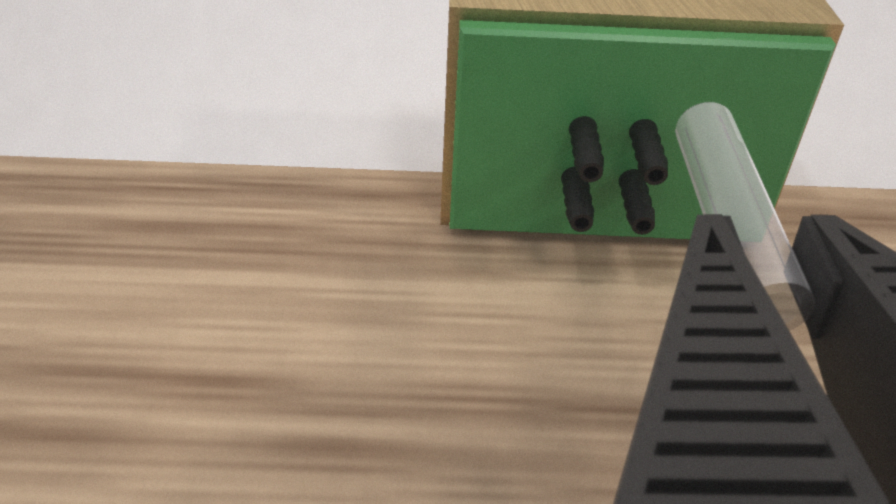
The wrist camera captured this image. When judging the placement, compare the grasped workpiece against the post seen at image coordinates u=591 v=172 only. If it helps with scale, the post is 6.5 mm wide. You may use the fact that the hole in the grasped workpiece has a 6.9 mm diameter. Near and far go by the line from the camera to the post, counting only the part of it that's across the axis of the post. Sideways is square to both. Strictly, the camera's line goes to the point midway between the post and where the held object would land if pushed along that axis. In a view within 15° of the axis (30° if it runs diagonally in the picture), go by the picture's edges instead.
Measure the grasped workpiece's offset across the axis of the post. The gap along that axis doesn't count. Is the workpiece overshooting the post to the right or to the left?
right
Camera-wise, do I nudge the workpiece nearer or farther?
farther
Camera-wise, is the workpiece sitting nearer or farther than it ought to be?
nearer
